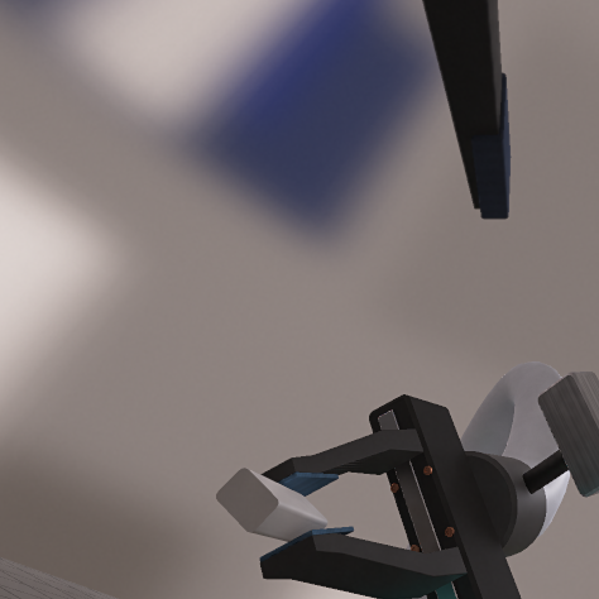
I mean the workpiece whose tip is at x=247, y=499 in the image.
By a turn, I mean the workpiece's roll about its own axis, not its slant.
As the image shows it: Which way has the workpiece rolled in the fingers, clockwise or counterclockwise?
Counterclockwise
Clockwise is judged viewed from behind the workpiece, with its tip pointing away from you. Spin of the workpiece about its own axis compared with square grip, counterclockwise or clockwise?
Clockwise
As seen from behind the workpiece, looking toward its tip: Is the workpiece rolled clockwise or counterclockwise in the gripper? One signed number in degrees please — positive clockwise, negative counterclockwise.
27
